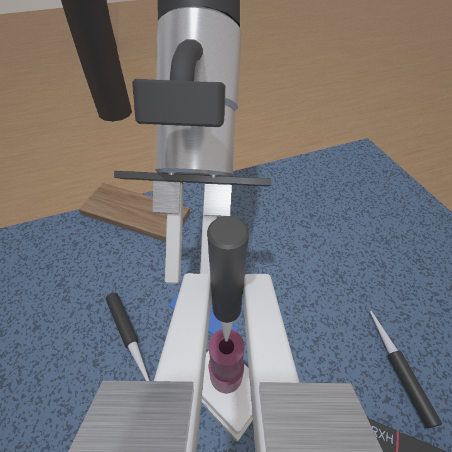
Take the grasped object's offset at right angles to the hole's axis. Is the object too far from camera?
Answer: No
